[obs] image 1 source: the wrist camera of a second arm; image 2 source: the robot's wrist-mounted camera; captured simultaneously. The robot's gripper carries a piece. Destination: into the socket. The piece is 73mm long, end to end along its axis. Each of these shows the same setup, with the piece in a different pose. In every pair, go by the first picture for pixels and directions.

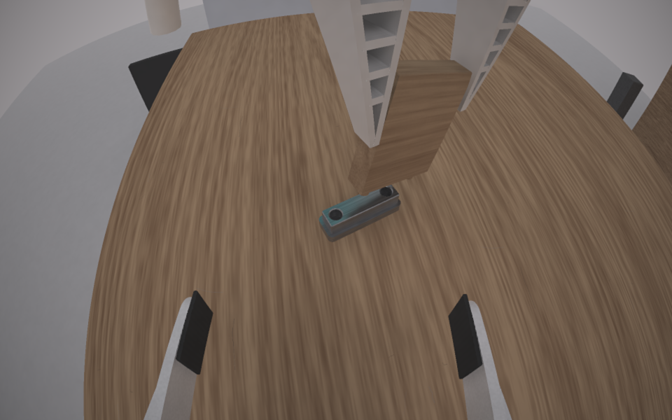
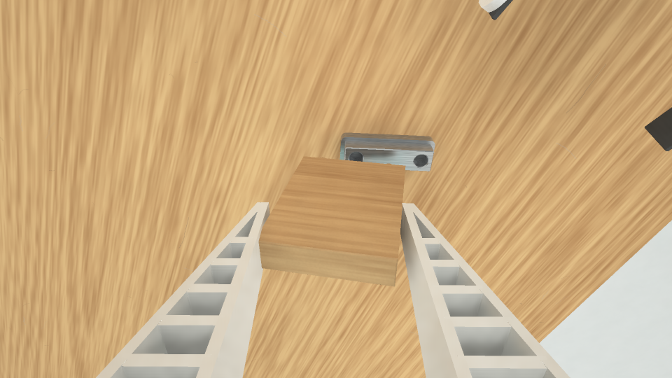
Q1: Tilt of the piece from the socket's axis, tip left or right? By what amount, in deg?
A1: 8.6 deg left

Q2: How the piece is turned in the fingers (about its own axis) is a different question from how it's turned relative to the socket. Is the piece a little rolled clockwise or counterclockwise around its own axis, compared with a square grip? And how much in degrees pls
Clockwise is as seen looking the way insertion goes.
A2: 0.1 deg clockwise

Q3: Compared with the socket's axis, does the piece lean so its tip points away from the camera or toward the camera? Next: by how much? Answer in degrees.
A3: 6.2 deg toward

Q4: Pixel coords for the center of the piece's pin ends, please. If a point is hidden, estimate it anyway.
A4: [386, 184]

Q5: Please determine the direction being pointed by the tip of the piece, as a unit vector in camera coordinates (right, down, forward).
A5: [-0.16, 0.62, 0.77]

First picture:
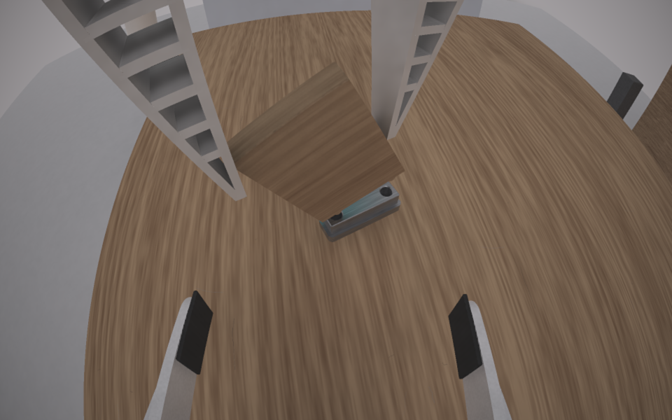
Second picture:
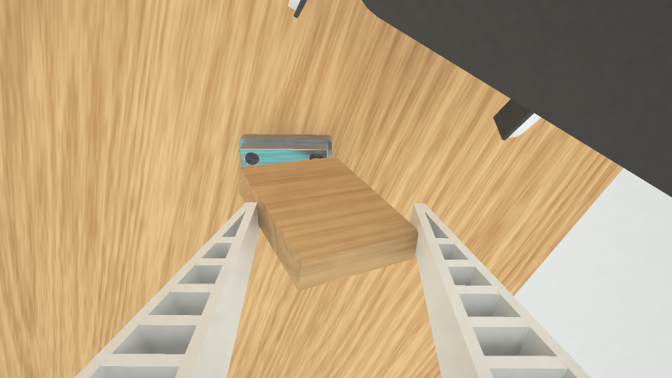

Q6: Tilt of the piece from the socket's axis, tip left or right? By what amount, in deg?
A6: 23.7 deg right

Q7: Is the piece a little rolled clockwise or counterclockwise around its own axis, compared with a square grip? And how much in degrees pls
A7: 8.6 deg clockwise

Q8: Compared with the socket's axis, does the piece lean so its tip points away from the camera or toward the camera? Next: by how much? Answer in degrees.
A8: 16.7 deg away

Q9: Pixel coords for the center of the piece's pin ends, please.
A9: [363, 193]

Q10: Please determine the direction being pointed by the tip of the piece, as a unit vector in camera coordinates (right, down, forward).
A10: [0.44, 0.32, 0.84]

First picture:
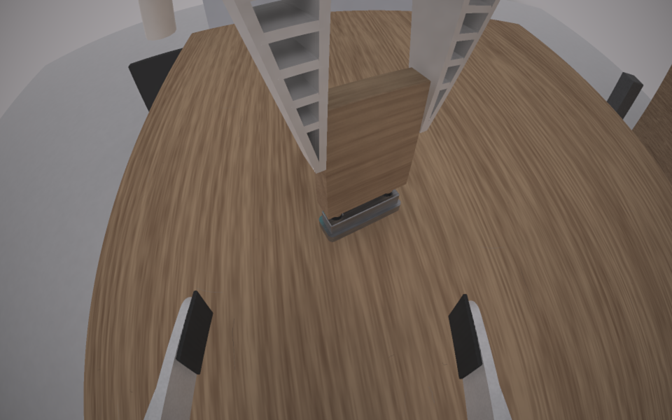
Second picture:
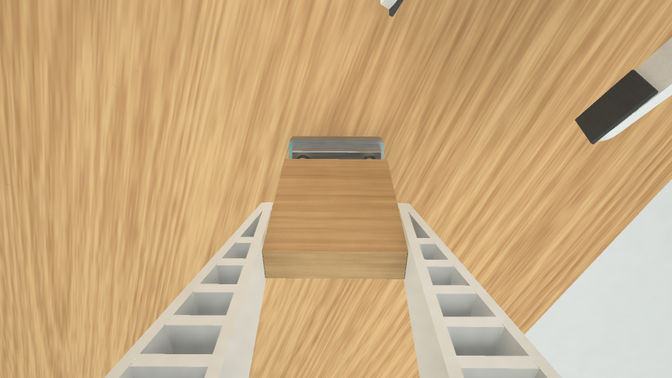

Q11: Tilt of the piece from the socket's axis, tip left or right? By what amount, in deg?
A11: 0.0 deg

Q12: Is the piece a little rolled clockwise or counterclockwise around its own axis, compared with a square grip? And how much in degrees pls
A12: 0.0 deg

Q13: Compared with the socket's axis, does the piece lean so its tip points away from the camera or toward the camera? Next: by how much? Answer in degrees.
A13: 0.1 deg toward

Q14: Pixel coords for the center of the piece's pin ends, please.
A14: [362, 200]

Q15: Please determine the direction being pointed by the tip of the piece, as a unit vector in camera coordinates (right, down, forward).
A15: [0.01, 0.57, 0.82]
